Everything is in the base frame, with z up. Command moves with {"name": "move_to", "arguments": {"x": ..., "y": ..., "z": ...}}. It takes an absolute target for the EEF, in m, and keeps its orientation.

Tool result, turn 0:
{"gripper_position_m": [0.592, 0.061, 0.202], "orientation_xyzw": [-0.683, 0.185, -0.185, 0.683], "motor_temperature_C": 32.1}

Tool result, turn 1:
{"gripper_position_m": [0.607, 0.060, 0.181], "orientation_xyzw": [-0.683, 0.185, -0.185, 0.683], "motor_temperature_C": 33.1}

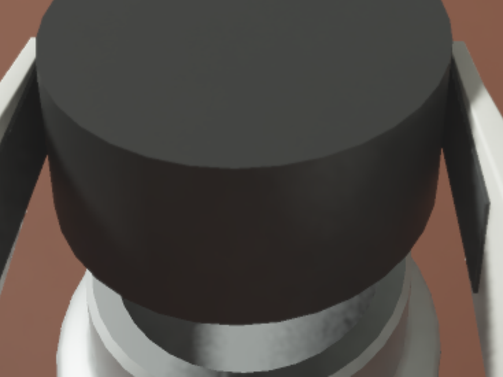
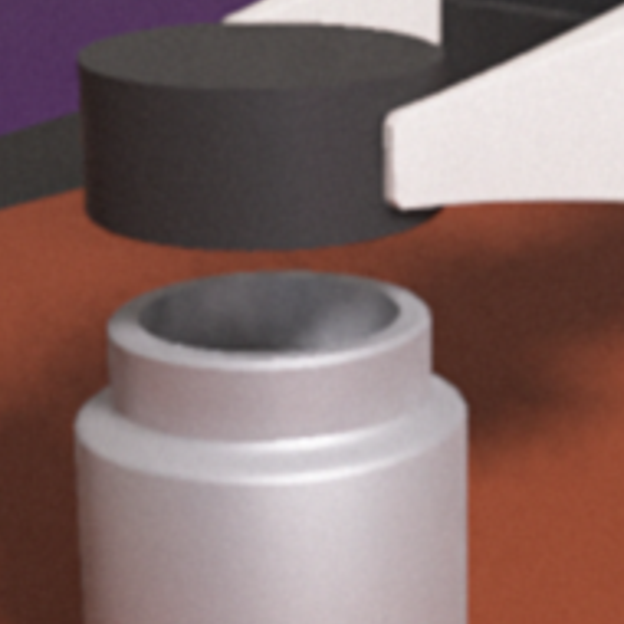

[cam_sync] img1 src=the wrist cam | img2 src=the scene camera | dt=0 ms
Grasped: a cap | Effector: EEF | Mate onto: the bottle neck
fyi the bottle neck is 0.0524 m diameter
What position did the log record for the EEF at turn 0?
[0.592, 0.061, 0.202]
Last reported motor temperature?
33.1 C
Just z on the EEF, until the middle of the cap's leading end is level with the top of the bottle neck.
{"name": "move_to", "arguments": {"x": 0.607, "y": 0.060, "z": 0.162}}
